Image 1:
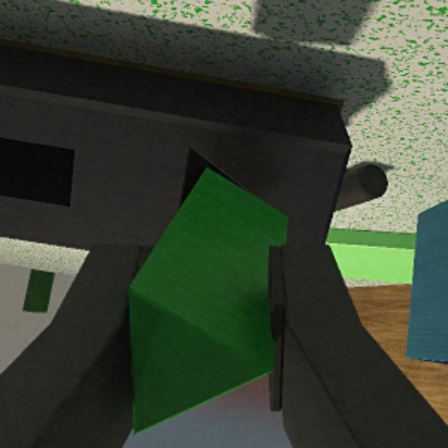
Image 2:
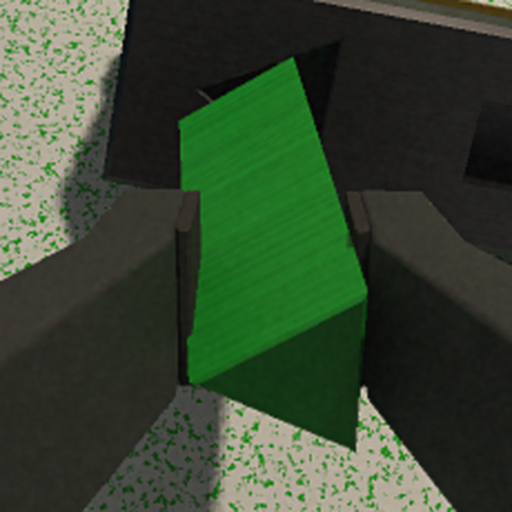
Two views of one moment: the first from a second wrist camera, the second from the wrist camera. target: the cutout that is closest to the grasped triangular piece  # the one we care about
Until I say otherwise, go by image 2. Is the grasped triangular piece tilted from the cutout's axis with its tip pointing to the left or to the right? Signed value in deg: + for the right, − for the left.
-6
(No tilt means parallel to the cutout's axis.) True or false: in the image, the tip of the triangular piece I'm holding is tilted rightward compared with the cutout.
False
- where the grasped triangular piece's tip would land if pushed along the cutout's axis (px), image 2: [254, 109]
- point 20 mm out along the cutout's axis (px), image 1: [210, 243]
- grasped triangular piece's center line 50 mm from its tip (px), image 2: [282, 264]
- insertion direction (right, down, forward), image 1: [0.00, -0.43, 0.90]
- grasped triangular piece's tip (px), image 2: [253, 117]
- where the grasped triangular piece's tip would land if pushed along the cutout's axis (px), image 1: [234, 199]
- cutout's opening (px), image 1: [212, 202]
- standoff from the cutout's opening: 7.5 mm
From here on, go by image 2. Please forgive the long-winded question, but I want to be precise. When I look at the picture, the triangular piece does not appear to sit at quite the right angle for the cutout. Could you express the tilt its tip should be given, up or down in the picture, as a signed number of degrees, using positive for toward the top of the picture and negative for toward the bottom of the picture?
-12°
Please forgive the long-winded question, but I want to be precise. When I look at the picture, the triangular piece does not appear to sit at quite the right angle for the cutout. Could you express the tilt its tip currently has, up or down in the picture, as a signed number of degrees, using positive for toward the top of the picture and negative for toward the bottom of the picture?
+12°
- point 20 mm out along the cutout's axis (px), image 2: [284, 128]
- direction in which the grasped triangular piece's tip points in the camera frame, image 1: [0.10, -0.23, 0.97]
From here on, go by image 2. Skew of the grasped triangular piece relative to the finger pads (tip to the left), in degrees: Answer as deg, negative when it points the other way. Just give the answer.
6
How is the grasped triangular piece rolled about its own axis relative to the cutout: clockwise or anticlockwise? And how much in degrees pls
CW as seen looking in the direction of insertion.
anticlockwise, 11 deg
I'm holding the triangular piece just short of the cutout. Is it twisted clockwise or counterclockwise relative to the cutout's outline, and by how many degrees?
Counterclockwise, 11 degrees.
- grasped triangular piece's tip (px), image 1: [234, 213]
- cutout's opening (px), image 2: [283, 106]
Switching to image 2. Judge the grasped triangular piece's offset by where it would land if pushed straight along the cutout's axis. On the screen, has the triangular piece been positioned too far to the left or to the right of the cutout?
It has been positioned too far to the left.
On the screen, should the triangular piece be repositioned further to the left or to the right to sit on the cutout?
It should be repositioned further to the right.
